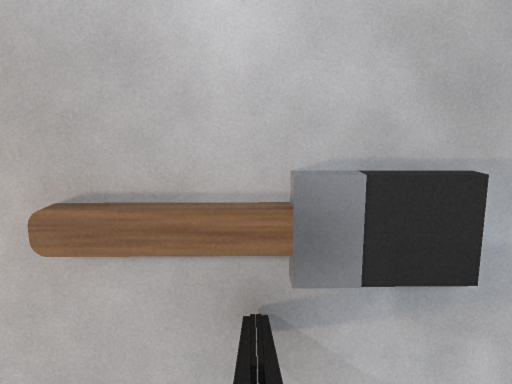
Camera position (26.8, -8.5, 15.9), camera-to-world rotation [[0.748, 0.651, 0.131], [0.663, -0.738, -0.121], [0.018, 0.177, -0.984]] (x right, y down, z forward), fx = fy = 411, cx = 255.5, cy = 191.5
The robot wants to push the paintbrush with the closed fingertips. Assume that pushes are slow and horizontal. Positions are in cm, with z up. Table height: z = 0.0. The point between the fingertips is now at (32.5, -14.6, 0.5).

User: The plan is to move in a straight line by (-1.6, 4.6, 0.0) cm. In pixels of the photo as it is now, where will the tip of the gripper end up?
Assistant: (304, 216)

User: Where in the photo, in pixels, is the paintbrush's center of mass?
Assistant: (296, 228)

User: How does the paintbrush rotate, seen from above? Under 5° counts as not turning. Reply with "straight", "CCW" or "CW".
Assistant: straight

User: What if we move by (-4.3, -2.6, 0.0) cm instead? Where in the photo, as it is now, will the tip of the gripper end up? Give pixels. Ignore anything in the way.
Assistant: (130, 306)
